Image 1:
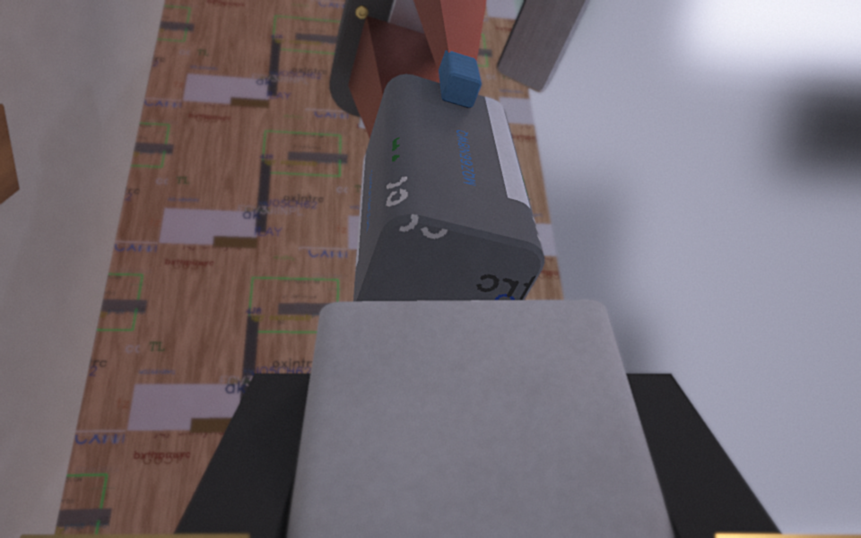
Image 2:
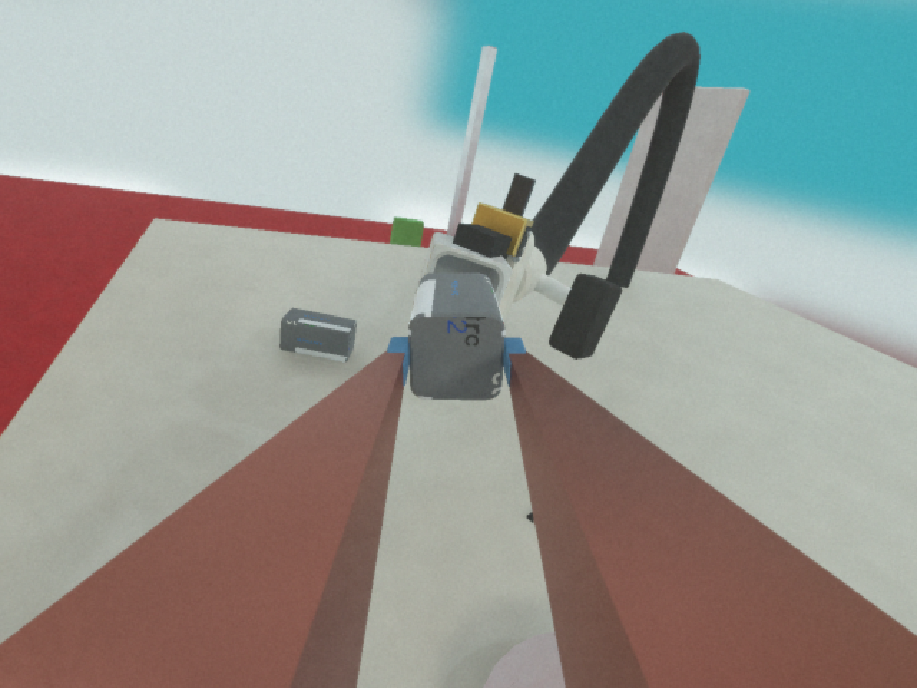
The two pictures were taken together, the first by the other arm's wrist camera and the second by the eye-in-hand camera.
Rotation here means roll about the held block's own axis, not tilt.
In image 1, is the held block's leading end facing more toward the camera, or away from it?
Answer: Toward
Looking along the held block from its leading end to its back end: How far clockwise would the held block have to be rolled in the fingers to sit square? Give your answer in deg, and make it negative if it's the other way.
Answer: 0
